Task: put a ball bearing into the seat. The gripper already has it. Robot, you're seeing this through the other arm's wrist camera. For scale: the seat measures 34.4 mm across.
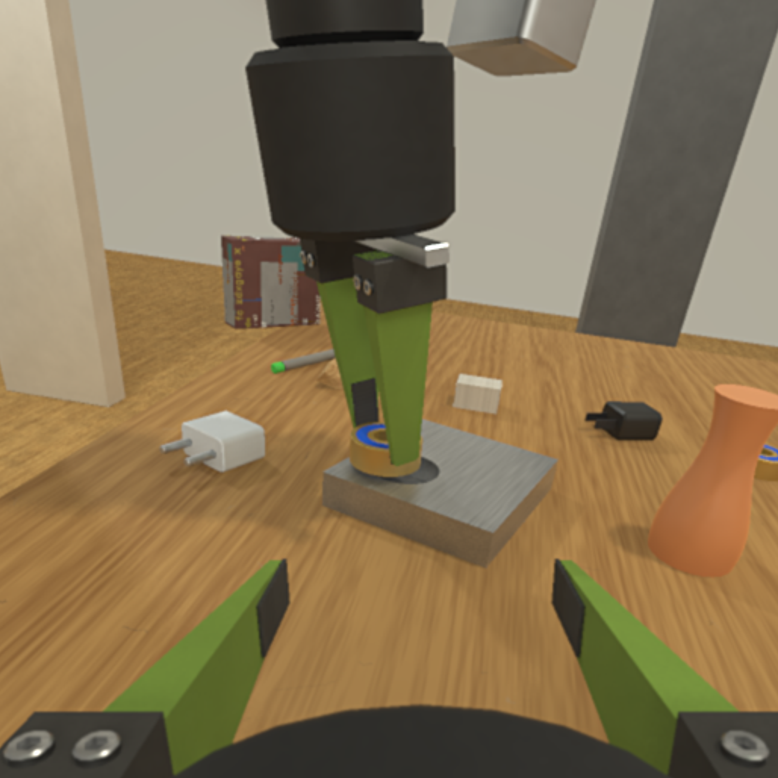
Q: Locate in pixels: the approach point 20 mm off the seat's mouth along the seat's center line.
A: x=408, y=428

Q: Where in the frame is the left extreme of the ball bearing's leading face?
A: x=349, y=457

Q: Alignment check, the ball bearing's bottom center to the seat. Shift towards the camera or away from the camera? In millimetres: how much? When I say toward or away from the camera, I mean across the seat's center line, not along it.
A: Towards, 0.2 mm

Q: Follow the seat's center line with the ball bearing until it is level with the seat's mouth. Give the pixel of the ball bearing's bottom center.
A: x=384, y=465

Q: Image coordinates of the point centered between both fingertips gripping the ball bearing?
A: x=385, y=445

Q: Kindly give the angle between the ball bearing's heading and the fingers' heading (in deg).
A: 10°

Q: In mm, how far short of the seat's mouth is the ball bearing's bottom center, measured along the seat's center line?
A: 2.6 mm

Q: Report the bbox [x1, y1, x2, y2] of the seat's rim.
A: [368, 452, 439, 484]

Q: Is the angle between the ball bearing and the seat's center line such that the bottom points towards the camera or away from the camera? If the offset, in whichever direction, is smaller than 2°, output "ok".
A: ok

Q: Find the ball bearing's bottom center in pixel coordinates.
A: x=385, y=460

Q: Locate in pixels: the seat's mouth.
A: x=404, y=467
